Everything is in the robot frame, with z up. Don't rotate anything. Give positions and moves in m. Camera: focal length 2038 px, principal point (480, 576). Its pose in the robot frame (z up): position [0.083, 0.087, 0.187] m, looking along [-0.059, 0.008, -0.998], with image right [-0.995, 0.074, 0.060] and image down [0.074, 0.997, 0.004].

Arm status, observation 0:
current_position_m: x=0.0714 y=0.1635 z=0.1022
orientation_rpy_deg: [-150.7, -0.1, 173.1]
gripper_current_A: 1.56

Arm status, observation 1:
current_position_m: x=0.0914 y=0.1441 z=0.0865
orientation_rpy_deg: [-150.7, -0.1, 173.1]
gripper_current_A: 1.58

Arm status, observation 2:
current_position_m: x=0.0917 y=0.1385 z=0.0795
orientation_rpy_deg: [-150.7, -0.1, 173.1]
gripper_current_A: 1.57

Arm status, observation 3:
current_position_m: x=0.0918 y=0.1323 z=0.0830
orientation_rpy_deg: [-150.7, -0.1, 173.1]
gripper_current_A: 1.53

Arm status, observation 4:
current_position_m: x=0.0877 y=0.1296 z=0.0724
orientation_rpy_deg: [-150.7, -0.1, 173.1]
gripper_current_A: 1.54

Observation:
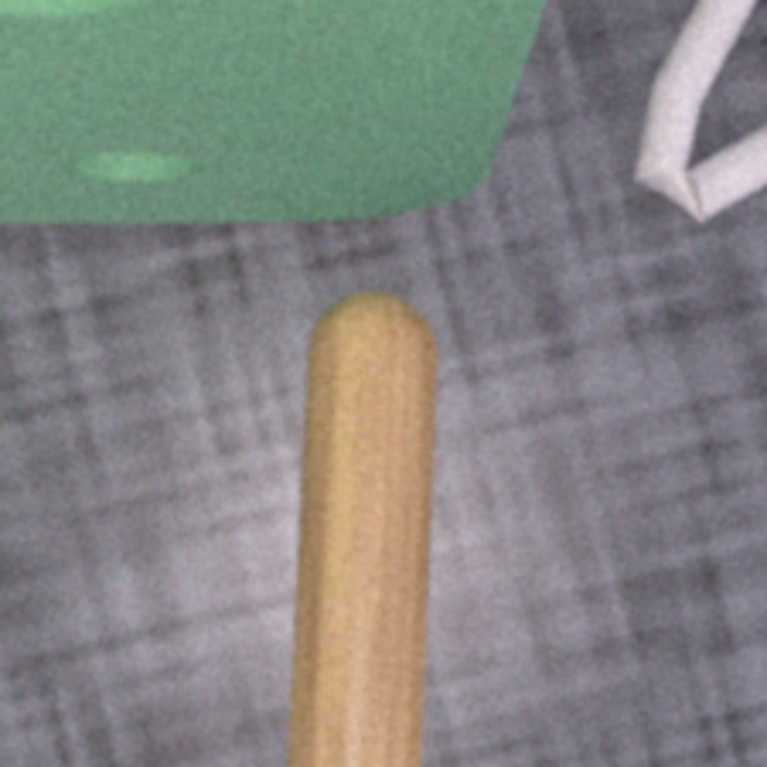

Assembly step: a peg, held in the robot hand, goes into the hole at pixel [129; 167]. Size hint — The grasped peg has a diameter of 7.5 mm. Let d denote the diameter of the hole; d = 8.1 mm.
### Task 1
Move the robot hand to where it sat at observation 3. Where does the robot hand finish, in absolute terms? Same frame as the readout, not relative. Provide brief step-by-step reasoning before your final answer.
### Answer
Now at x=0.0877 y=0.1296 z=0.0724
Move by x=0.0041 y=0.0027 z=0.0106
x: 0.0877 + 0.0041 = 0.0918
y: 0.1296 + 0.0027 = 0.1323
z: 0.0724 + 0.0106 = 0.0830
Answer: x=0.0918 y=0.1323 z=0.0830

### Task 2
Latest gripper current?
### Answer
1.54 A

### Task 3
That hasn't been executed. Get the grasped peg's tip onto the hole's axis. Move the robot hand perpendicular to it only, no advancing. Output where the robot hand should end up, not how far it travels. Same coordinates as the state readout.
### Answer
x=0.1019 y=0.1288 z=0.0670
